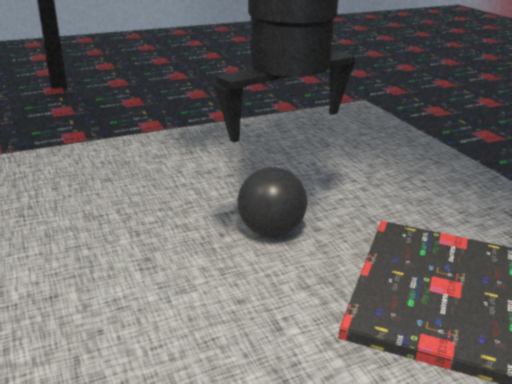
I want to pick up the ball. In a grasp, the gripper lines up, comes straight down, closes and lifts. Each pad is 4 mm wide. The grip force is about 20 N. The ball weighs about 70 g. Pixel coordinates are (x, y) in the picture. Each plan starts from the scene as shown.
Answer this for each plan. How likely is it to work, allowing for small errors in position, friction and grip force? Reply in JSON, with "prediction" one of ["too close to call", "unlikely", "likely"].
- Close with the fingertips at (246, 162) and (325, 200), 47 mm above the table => {"prediction": "unlikely"}
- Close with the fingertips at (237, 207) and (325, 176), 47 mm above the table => {"prediction": "unlikely"}
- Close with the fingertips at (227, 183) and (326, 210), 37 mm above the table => {"prediction": "likely"}
